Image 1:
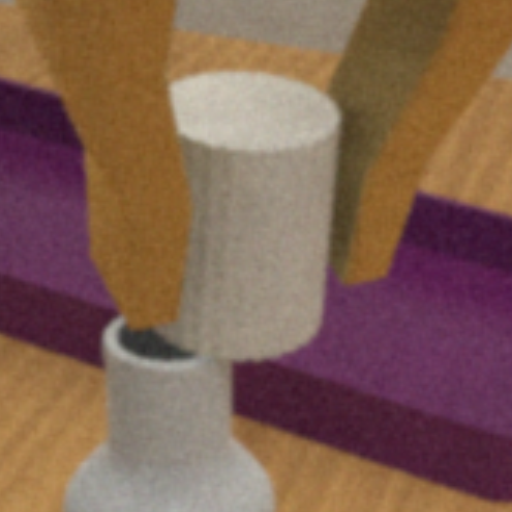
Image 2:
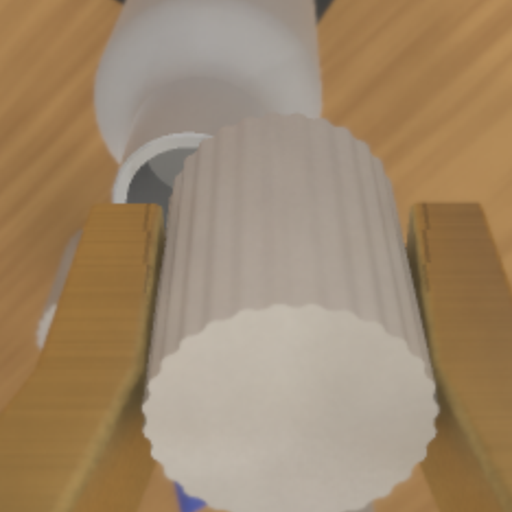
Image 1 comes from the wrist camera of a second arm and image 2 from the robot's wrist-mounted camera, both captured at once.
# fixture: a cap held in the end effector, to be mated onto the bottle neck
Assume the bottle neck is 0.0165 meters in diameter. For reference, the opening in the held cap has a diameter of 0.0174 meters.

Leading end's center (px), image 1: (234,312)
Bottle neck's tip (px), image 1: (168,334)
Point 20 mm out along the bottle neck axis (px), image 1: (167,194)
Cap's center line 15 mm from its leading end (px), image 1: (241,212)
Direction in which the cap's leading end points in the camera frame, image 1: [-0.10, 0.86, 0.51]
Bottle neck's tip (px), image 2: (191,205)
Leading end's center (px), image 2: (281,211)
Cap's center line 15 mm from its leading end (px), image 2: (285,303)
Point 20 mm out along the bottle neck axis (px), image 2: (172,321)
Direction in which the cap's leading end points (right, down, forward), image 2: [-0.02, -0.48, 0.88]
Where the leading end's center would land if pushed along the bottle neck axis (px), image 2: (282,205)
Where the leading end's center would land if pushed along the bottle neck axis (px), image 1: (234,320)
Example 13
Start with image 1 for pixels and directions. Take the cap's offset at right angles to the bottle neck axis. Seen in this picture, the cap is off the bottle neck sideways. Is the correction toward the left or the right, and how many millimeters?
Toward the left, 9 mm
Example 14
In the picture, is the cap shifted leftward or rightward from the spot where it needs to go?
It's shifted rightward.
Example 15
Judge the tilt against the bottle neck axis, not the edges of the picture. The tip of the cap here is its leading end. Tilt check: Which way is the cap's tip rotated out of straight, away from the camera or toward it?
The tip is rotated 2.7° away from the camera.
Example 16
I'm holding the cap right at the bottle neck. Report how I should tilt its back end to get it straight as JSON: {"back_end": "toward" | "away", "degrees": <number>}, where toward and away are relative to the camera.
{"back_end": "away", "degrees": 2.7}
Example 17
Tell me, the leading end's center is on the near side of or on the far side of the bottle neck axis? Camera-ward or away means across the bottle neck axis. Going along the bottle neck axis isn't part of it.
Far side
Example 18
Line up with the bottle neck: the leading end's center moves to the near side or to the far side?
Near side
